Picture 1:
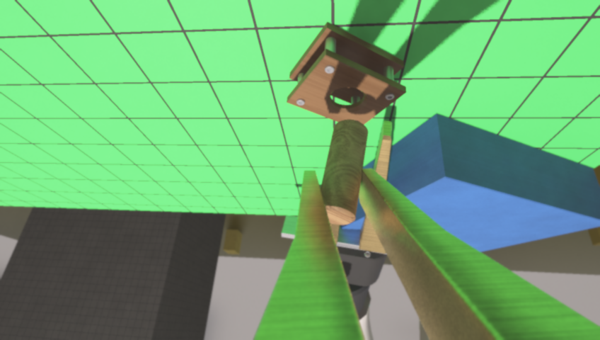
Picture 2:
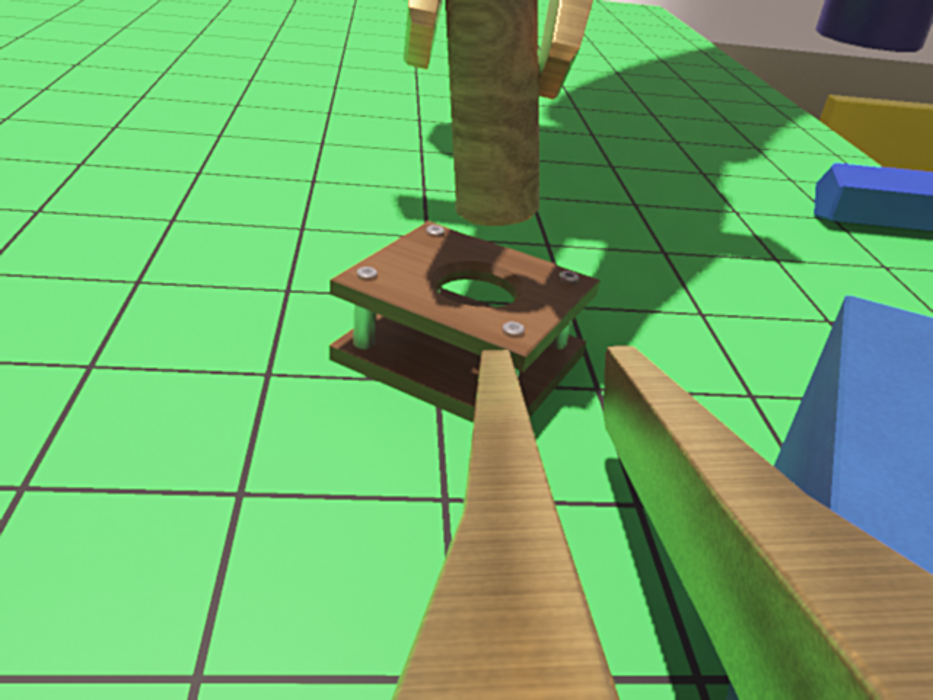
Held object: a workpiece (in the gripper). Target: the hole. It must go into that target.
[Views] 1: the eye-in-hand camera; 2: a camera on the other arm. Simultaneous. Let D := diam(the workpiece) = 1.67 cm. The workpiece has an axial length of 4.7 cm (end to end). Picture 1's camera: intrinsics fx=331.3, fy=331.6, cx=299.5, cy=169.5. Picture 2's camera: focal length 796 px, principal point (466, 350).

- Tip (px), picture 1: (351, 129)
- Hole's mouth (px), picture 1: (347, 100)
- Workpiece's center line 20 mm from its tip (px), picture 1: (344, 163)
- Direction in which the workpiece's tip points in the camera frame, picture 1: [0.22, -0.84, 0.49]
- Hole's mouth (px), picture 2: (477, 283)
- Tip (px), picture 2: (497, 213)
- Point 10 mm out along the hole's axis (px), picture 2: (483, 240)
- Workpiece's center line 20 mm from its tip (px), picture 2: (494, 112)
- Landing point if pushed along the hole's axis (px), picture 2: (487, 285)
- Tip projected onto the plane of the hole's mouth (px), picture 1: (351, 101)
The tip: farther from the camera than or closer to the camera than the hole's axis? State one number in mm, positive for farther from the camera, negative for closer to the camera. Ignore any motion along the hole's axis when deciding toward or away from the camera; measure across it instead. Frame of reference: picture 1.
0.8
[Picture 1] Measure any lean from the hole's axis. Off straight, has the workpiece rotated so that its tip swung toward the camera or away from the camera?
Away from the camera
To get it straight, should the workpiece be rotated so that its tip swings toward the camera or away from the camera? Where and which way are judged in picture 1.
Toward the camera
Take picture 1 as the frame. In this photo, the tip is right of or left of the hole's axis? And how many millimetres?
2.0 mm right
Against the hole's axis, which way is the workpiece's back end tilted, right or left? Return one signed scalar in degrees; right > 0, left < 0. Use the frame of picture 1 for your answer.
-8
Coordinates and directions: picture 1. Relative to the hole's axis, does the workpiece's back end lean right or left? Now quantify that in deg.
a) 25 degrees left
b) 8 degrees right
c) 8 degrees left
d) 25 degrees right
c
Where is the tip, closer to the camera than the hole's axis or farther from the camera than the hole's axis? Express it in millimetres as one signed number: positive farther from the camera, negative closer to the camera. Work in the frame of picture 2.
-0.5
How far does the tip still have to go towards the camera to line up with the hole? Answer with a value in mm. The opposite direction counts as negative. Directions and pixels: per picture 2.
-0.5
